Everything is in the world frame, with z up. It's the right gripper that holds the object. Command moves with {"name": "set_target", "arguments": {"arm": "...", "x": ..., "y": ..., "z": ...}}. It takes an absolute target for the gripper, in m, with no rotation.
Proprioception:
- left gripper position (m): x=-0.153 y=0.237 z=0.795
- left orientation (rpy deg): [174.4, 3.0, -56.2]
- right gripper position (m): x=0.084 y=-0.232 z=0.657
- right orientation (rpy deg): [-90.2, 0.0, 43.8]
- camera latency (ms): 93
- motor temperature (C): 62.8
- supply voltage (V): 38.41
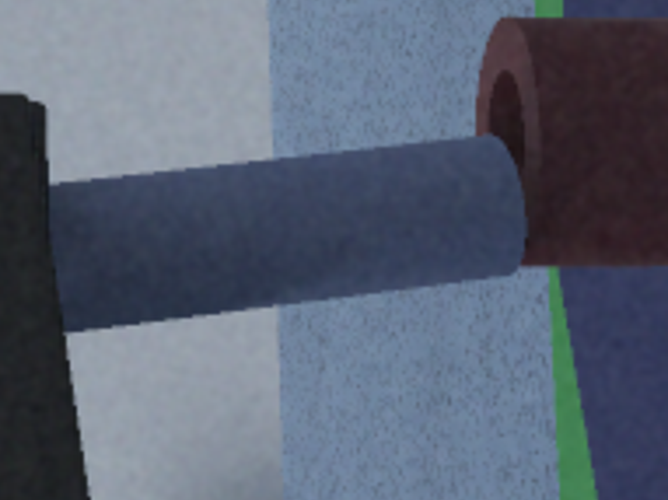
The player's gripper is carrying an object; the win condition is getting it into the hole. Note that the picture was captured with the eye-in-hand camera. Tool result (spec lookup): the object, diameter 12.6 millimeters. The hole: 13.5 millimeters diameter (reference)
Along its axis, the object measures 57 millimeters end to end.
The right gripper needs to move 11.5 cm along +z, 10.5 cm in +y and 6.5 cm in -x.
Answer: {"name": "set_target", "arguments": {"arm": "right", "x": 0.019, "y": -0.127, "z": 0.772}}
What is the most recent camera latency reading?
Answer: 93 ms
